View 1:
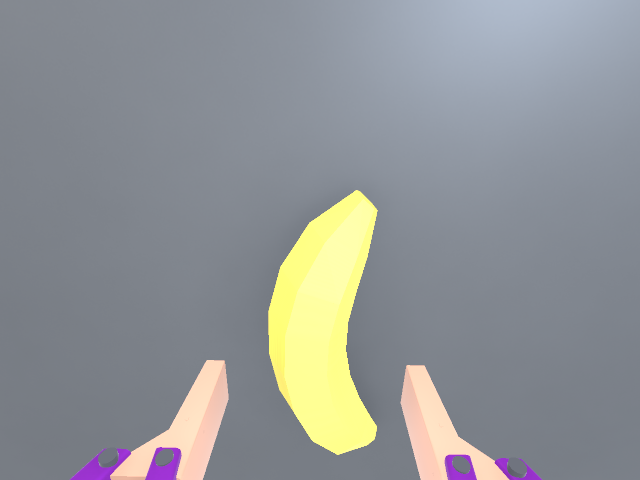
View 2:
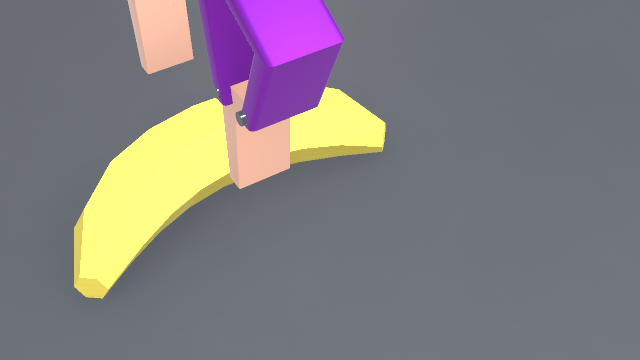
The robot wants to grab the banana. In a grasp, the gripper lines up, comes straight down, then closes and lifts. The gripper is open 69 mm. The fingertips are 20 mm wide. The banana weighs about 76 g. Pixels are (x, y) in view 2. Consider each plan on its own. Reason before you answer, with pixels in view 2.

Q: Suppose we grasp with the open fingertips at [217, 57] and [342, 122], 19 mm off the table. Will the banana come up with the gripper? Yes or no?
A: Way in: a finger hits the banana at [348, 115].
Answer: No

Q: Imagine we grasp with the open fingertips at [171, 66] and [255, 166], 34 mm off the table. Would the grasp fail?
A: Way in: clear.
Between the pads: nothing. They close 4 mm short of it.
Answer: Yes

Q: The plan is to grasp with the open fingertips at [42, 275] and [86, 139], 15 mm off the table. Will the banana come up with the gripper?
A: Way in: clear.
The fingers overlap it by 6 mm from their tips.
They only catch its edge, so the first finger pushes it aside.
Answer: No

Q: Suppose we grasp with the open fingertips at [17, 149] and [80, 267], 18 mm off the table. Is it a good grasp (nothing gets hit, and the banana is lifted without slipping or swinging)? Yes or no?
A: Way in: clear.
The fingers overlap it by 4 mm from their tips.
They meet a corner or a slope.
That's too steep for friction to hold.
Answer: No

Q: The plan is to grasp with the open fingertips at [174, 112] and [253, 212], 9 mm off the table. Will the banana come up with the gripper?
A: Way in: clear.
The fingers overlap it by 20 mm from their tips.
Width at the pads: 35 mm
Once gripped, the pads press on it about 5° from head-on.
Weight: about 76 g
Center of mass: [217, 158], 6 mm horizontally from the middle of where it's gripped
The pads can hold that.
Answer: Yes

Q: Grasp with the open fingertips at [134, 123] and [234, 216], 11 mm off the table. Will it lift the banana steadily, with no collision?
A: Way in: clear.
The fingers overlap it by 18 mm from their tips.
Width at the pads: 35 mm
Once gripped, the pads press on it about 5° from head-on.
Weight: about 76 g
Center of mass: [217, 158], 16 mm horizontally from the middle of where it's gripped
The pads can hold that.
Answer: Yes
